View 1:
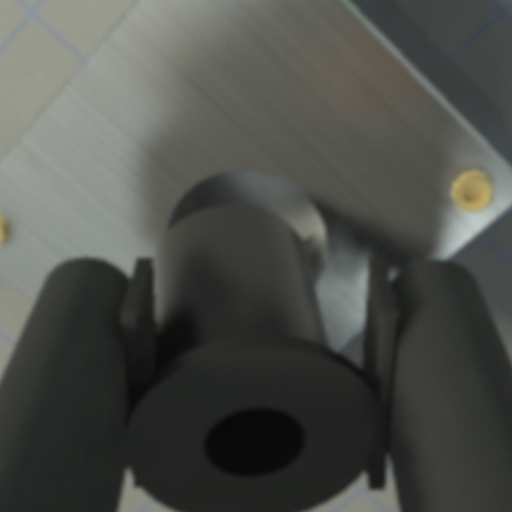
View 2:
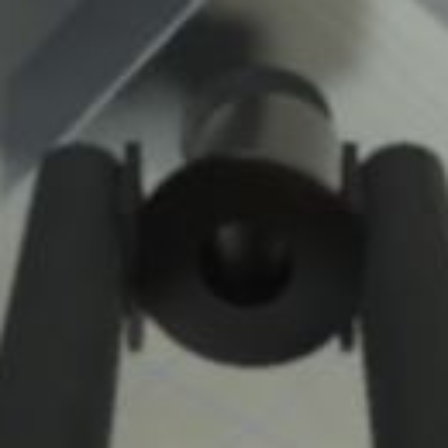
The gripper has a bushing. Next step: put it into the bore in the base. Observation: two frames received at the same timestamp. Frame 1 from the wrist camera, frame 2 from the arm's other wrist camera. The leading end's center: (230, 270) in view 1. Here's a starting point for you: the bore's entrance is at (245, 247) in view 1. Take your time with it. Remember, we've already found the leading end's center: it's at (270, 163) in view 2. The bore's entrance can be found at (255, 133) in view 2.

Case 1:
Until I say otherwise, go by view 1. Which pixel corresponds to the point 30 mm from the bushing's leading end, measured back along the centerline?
(254, 437)
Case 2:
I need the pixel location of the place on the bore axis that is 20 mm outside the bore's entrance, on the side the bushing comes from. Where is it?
(225, 313)
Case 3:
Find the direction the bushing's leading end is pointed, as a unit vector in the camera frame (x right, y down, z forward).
[-0.10, -0.64, 0.76]
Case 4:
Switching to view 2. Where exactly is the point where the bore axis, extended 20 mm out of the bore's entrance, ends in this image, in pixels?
(273, 219)
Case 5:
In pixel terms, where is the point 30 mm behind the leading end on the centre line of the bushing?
(246, 263)
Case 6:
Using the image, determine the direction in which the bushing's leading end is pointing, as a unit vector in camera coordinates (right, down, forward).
[0.11, -0.42, 0.90]
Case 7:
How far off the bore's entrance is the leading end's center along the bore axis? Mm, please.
7.6 mm
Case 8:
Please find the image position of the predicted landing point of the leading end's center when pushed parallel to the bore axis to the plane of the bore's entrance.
(263, 132)
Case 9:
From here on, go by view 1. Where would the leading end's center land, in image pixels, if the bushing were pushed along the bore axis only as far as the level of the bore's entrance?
(237, 247)
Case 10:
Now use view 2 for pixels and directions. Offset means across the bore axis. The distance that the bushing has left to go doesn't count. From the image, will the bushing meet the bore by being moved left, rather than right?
Yes
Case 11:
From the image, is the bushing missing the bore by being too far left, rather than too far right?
No
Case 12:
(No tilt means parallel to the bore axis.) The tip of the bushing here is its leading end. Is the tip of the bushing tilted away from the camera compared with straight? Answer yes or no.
yes
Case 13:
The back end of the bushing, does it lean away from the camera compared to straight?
No
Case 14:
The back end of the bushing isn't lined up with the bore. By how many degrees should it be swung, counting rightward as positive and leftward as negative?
+10.2°
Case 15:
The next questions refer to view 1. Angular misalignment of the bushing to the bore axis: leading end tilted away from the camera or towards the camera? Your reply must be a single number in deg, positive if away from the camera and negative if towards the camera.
-8.7
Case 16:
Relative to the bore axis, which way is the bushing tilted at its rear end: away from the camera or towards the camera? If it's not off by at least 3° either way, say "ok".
away
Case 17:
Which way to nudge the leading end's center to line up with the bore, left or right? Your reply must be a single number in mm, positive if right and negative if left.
1.1
